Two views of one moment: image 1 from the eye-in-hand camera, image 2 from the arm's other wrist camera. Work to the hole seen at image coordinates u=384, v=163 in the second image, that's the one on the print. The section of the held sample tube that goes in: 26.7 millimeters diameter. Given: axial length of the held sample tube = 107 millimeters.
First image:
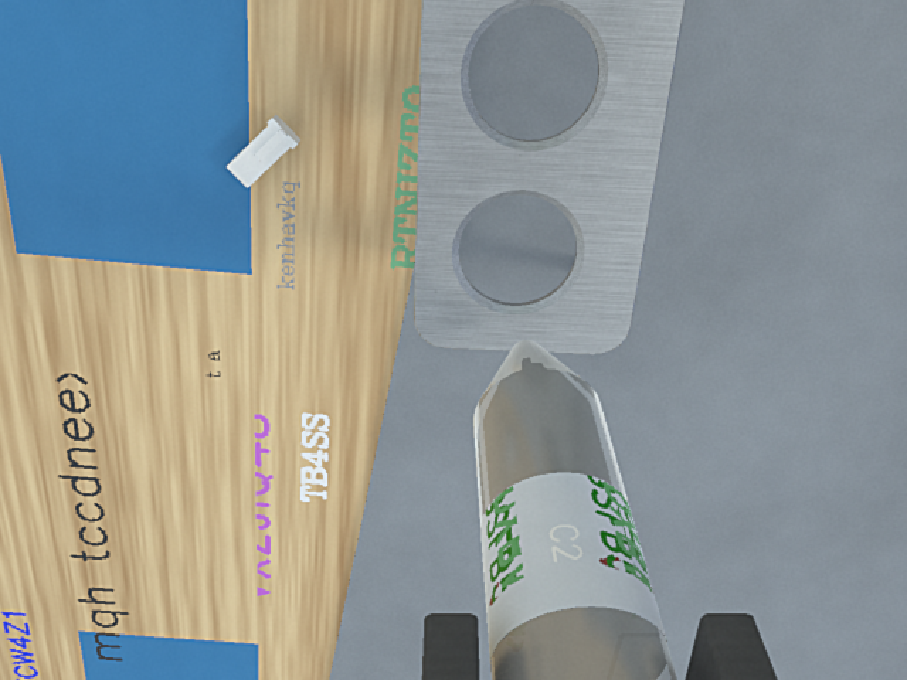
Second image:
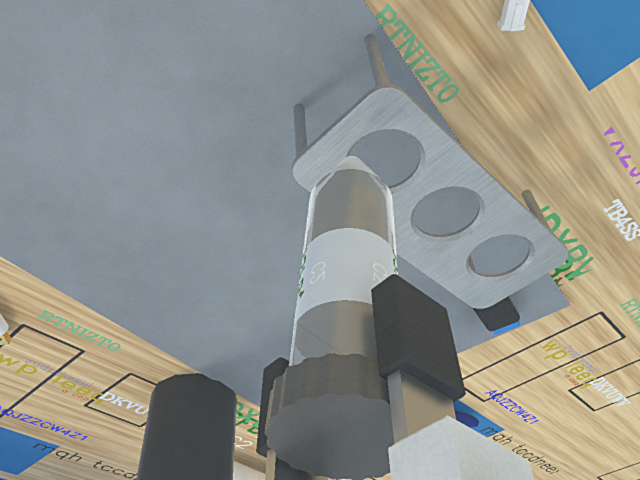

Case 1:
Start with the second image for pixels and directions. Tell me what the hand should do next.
Swing the held sample tube's rear end 6° right and 5° away from the camera, pivoting on its tip. Move the held sample tube 11.9 mm right and 14.1 mm away from the camera. Then push it straight in.
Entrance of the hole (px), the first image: (518, 254)
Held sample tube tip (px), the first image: (525, 351)
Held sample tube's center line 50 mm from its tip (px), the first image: (553, 514)
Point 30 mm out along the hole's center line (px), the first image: (528, 308)
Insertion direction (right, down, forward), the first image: [0.00, -0.46, 0.89]
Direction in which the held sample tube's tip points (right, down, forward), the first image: [-0.03, -0.58, 0.82]
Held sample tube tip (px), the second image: (351, 163)
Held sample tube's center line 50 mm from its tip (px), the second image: (349, 258)
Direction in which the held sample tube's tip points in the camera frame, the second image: [0.06, -0.64, 0.76]
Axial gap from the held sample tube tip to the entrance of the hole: 14.4 mm
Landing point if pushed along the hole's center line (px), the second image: (348, 140)
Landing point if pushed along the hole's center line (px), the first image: (521, 324)
